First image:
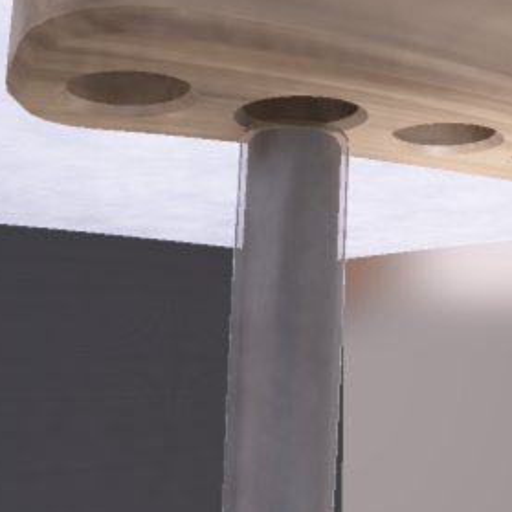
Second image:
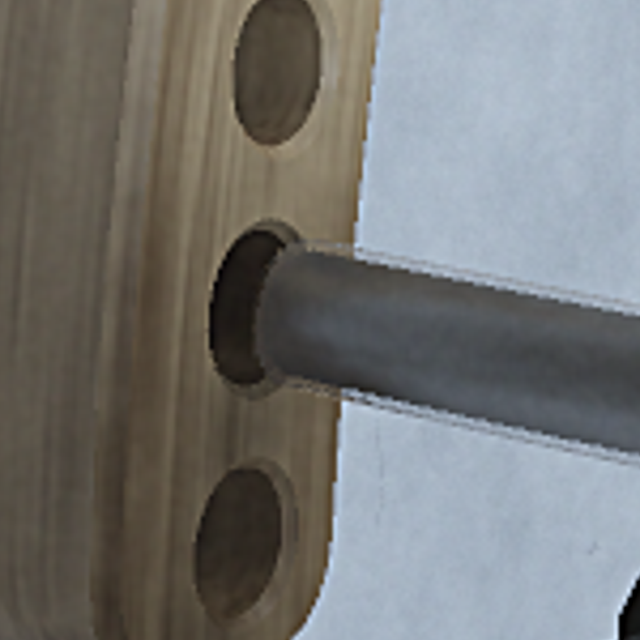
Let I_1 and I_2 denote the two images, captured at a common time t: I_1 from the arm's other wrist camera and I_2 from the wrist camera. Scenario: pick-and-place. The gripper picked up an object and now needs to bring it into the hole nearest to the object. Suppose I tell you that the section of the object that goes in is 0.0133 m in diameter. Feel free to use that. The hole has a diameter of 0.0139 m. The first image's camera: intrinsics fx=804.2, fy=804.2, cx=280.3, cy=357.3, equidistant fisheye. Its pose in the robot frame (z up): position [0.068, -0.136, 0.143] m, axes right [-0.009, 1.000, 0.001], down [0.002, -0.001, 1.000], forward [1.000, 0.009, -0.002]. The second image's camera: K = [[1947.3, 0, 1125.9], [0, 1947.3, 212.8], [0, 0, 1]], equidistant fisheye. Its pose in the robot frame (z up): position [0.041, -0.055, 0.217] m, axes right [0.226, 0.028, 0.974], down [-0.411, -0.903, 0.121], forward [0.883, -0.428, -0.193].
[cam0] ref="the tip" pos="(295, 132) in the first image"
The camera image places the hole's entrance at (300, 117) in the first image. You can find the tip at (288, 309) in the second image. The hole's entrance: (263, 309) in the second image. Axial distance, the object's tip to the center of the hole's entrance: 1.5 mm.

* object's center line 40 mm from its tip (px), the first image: (279, 464)
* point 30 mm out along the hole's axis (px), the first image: (301, 368)
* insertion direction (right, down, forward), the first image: [0.00, -1.00, 0.00]
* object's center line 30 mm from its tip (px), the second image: (584, 374)
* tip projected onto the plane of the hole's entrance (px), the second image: (275, 307)
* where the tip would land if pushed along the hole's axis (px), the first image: (295, 121)
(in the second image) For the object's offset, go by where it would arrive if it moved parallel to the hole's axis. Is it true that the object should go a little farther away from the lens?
No
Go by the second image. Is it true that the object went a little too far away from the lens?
Yes
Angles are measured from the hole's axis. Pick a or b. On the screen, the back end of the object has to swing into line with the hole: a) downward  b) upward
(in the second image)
b
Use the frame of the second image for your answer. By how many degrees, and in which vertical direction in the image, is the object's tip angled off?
2° up
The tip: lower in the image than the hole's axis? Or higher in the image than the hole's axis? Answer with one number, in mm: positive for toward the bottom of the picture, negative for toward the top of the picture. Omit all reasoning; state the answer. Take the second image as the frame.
-0.4
